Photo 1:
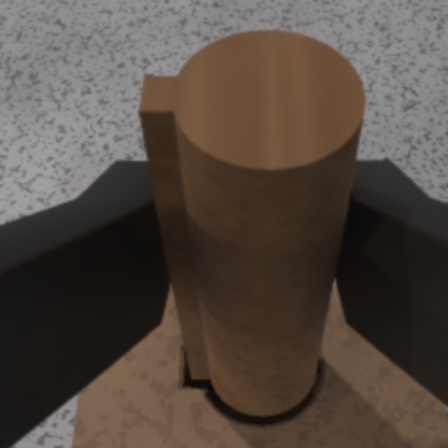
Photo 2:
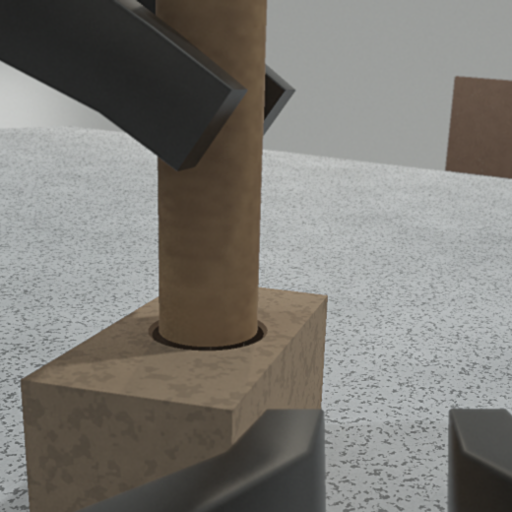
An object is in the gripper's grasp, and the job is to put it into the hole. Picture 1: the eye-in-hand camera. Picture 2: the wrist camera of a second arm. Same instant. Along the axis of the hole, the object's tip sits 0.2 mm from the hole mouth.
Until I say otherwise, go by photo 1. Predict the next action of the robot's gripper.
It's lined up and straight, so guide it straight in.
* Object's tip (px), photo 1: (262, 367)
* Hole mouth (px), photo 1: (261, 367)
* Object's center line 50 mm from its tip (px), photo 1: (266, 216)
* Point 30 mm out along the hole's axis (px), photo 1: (262, 293)
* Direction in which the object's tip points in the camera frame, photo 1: [0.00, 0.74, 0.67]
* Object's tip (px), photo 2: (208, 329)
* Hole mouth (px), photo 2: (209, 329)
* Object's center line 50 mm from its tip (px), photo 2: (211, 73)
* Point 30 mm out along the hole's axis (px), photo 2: (210, 182)
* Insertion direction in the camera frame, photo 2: [-0.08, 0.96, 0.28]
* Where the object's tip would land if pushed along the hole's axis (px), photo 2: (208, 330)
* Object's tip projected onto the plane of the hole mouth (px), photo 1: (262, 367)
